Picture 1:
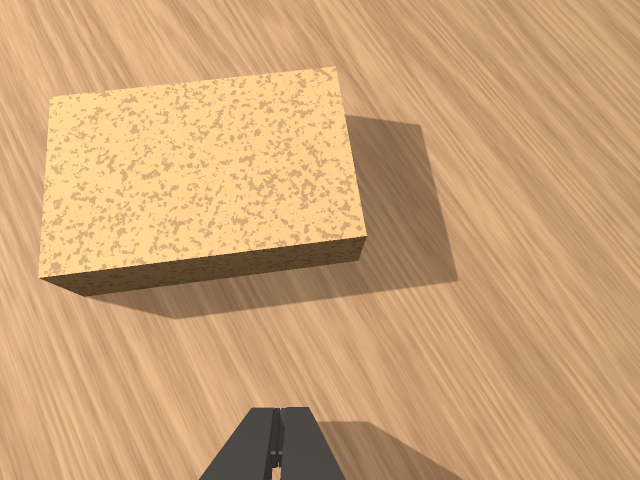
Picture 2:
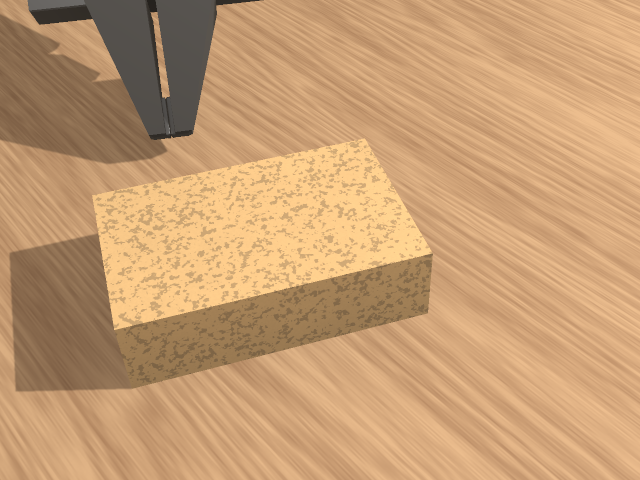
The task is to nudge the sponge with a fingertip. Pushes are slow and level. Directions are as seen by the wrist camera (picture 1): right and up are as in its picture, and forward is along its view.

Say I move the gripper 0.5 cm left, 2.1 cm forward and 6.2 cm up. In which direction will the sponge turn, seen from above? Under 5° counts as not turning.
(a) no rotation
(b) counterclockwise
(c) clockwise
b
